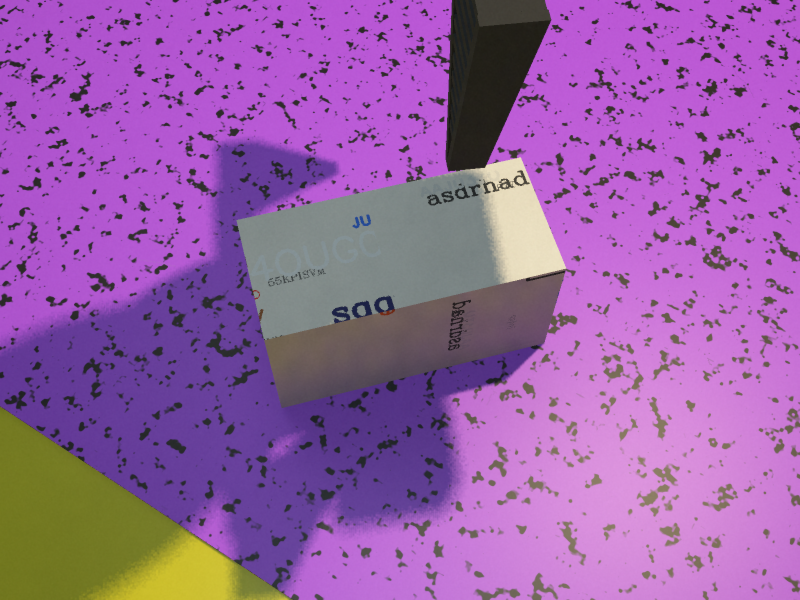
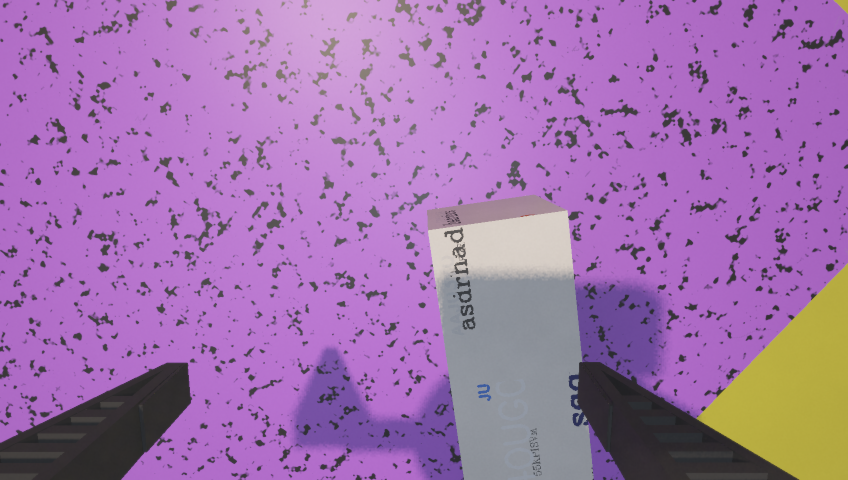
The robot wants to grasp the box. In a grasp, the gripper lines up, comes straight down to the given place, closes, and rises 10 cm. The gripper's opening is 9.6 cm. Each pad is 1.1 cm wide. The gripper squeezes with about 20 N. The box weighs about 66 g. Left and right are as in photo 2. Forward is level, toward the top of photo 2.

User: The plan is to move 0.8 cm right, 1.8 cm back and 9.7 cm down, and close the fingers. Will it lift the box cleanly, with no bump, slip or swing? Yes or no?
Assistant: No
